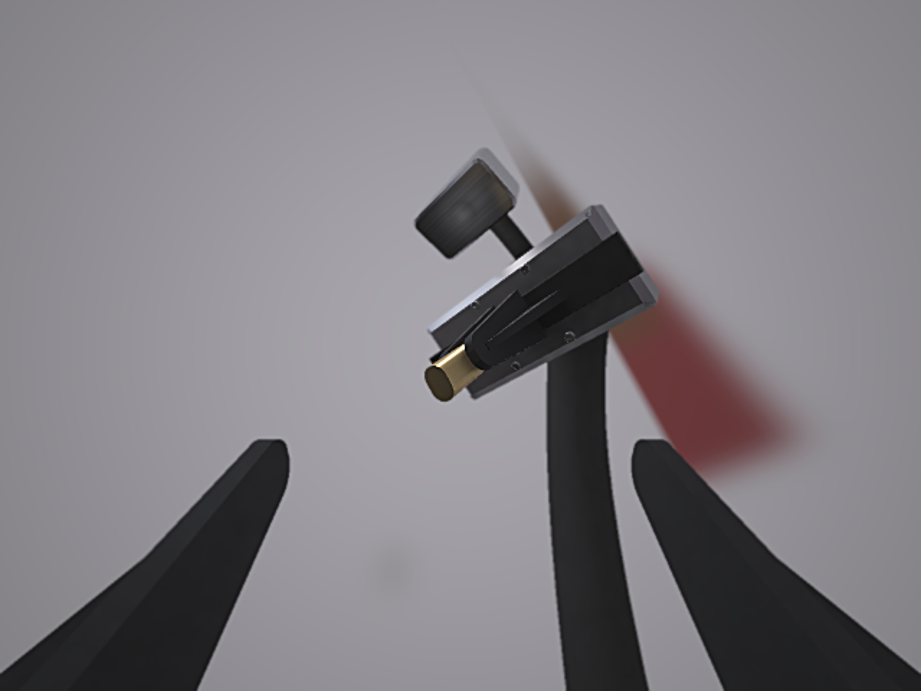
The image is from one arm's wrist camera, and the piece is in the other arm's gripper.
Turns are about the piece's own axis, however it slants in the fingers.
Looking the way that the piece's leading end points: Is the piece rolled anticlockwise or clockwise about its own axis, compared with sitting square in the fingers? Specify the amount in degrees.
anticlockwise, 7°
